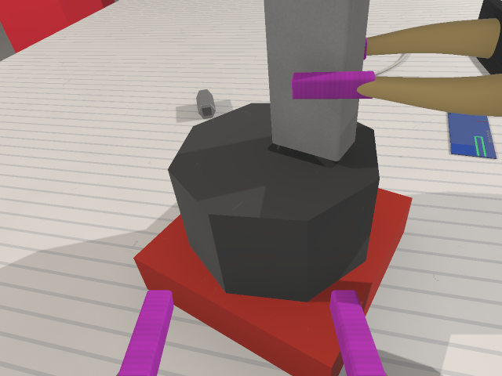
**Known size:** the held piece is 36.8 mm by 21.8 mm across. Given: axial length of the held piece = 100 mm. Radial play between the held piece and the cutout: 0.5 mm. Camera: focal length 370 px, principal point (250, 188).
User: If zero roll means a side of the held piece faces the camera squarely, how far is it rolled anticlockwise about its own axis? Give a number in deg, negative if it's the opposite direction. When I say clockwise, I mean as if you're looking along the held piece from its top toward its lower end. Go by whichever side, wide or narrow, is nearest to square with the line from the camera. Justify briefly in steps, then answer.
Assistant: Across its lower end, its midline runs from (281, 132) to (347, 150)
Square to the camera, that would run from (277, 141) to (350, 141)
So it's rolled about 26° clockwise
So: -26
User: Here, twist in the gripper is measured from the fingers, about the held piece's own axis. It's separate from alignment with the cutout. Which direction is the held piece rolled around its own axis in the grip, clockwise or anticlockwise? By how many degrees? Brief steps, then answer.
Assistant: Across its lower end, its midline runs from (281, 132) to (347, 150)
Square in the fingers, that would run from (277, 140) to (350, 141)
So it's rolled about 25° clockwise
So: 25 degrees clockwise
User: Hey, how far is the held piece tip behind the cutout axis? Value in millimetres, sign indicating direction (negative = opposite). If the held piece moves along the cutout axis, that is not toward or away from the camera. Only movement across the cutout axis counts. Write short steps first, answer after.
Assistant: Lower end at (313, 141), cutout at (307, 147)
Gap along the axis ≈ 4.9 mm
Pushed straight in, it lands at (312, 149)
Its miss has a component of 1.5 px toward the viewer
Scale that way ≈ 1.08 px/mm
Offset = 1.5 / 1.08 = 1.4 mm
So: -1.4
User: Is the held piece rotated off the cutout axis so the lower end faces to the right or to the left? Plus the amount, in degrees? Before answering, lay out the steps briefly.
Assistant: Lower end at (313, 141)
50 mm back along its center line: (315, 41)
If it were straight, that would be at (315, 41)
The difference has a component of 0.0 px to the right
At about 2.4 px/mm, that's 0.0 / 2.4 = 0.0 mm
Its top leans asin(0.0 / 50) = 0° that way
So: 0 degrees
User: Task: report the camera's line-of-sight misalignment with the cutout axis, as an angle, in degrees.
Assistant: 56
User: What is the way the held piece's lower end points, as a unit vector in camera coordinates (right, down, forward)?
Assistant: [0.09, 0.77, 0.64]
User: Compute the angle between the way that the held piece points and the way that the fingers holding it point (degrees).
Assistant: 90
